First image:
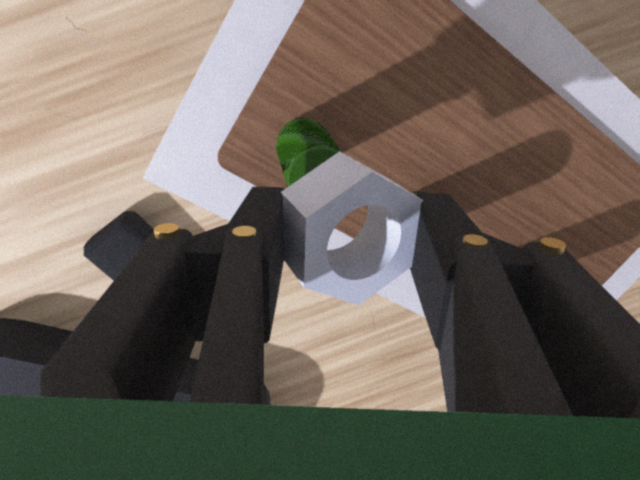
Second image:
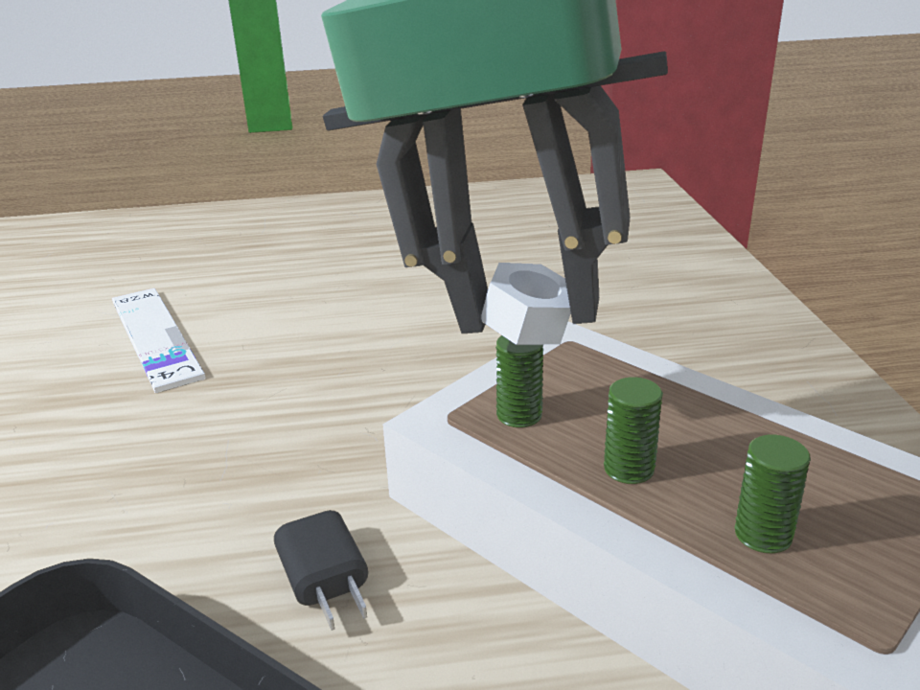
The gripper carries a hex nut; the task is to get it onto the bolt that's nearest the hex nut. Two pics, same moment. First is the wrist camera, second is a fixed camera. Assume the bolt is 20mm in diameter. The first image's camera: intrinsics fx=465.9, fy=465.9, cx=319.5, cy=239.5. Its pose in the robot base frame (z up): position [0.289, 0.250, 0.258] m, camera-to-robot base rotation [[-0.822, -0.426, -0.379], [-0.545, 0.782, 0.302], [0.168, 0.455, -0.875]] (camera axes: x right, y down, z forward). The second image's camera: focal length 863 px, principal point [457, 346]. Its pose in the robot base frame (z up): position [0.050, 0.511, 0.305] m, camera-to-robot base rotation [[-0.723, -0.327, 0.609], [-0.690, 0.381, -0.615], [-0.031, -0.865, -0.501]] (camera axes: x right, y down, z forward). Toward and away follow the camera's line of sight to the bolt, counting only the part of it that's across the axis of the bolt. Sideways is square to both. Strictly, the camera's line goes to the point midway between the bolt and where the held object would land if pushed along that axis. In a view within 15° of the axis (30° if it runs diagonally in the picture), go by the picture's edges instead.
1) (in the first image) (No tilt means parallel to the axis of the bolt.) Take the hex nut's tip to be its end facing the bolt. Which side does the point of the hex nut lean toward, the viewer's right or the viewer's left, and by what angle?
The viewer's left, 12.7°
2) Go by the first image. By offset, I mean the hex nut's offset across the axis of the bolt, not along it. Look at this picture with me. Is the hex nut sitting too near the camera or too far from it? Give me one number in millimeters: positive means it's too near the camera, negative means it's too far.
-6.7 mm
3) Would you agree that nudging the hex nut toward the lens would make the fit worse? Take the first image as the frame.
No
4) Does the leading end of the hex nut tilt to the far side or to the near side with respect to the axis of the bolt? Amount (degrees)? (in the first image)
Near side, 6.7°
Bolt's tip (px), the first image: [319, 179]
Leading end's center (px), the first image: [335, 216]
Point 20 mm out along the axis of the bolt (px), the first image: [332, 205]
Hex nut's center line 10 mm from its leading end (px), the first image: [351, 231]
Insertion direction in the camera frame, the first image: [-0.17, -0.45, 0.87]
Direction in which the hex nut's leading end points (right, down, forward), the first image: [-0.41, -0.43, 0.80]
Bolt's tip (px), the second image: [519, 341]
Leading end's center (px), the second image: [523, 321]
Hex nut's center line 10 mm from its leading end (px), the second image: [530, 299]
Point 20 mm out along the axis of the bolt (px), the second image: [520, 297]
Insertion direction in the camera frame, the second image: [0.03, 0.86, 0.50]
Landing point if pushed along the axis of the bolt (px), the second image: [523, 349]
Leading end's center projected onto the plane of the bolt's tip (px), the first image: [326, 199]
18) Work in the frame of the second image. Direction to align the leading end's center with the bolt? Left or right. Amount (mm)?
Left, 1.4 mm
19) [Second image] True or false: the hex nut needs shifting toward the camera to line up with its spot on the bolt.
False
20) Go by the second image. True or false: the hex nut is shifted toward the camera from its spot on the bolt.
True
